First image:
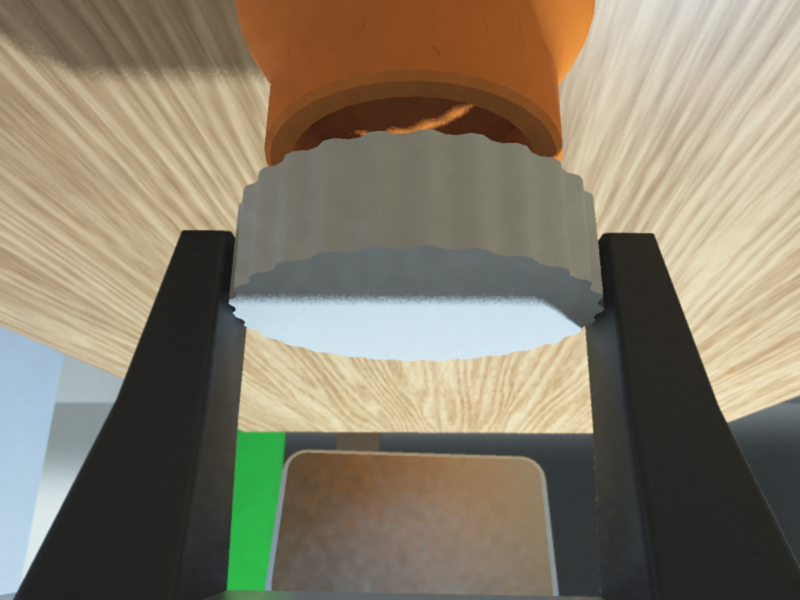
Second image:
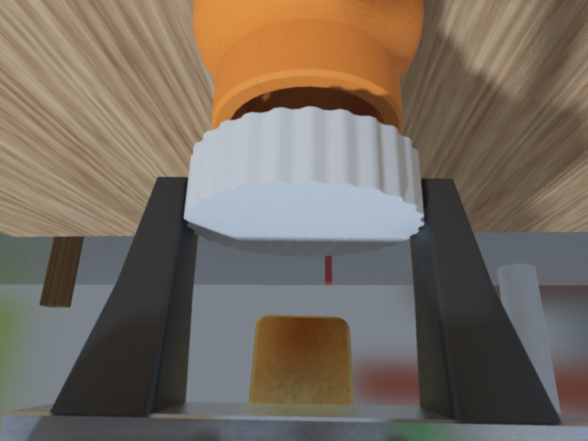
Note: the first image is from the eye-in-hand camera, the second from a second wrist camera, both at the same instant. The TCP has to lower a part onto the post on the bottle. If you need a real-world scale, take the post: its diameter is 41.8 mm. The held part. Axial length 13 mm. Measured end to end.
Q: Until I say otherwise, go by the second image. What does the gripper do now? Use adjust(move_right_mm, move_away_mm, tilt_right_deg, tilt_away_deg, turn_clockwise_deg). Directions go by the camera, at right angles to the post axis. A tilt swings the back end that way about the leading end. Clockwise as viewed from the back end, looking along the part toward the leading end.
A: adjust(0.5, 0.0, 0, 0, 0)
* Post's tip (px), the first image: (412, 171)
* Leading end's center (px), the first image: (415, 228)
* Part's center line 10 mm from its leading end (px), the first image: (415, 296)
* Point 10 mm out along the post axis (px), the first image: (412, 235)
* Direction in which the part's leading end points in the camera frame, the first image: [0.01, -0.95, 0.32]
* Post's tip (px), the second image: (306, 135)
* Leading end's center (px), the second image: (304, 171)
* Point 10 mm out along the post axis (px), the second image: (306, 176)
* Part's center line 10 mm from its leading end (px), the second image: (303, 215)
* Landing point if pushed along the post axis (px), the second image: (304, 135)
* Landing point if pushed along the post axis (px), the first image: (416, 171)
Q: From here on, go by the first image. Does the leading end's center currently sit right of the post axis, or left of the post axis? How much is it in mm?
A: Right, 0.5 mm
